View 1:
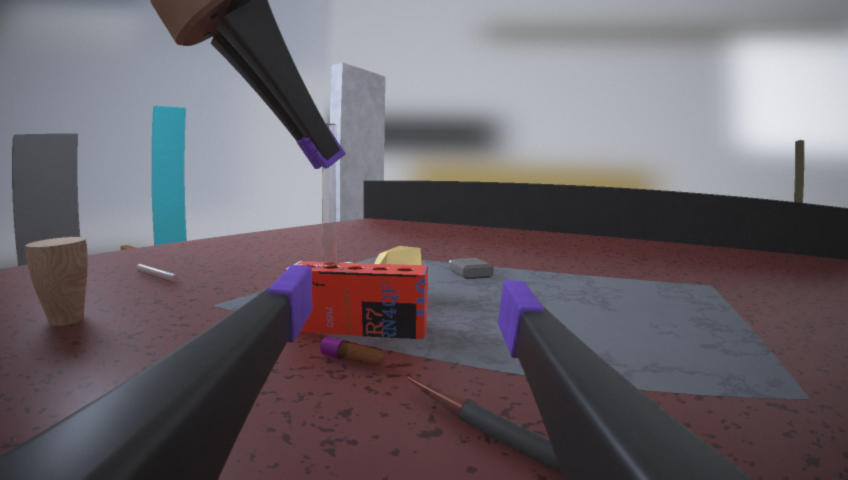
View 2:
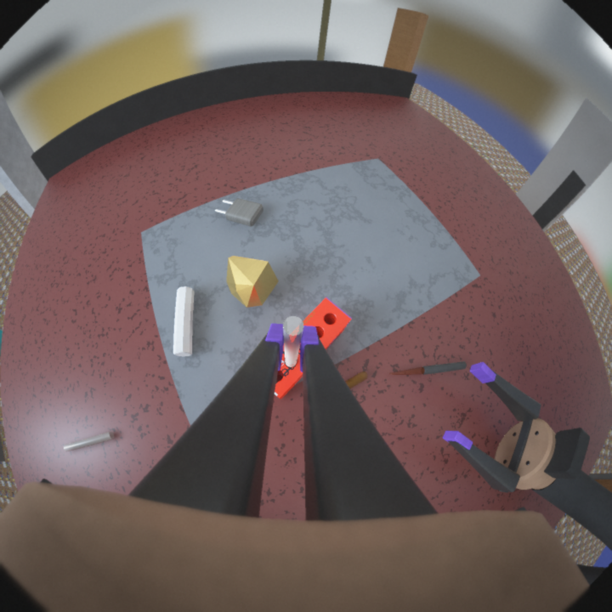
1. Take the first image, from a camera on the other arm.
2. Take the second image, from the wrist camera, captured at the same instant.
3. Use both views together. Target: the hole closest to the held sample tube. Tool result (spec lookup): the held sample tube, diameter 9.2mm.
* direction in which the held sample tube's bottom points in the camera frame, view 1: [-0.01, 0.99, 0.14]
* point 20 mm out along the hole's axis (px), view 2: [291, 355]
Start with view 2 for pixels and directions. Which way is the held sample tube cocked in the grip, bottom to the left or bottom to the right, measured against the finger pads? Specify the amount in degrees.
0 deg
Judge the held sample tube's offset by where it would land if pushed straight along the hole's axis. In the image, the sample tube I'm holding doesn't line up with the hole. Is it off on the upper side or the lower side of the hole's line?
lower
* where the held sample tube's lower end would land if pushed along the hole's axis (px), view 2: [290, 362]
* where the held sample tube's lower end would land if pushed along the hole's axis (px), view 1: [329, 267]
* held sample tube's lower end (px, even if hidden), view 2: [290, 361]
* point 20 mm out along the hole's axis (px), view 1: [331, 237]
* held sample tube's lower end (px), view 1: [329, 263]
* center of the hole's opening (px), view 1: [331, 266]
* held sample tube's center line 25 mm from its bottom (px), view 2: [291, 355]
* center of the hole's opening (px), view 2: [290, 360]
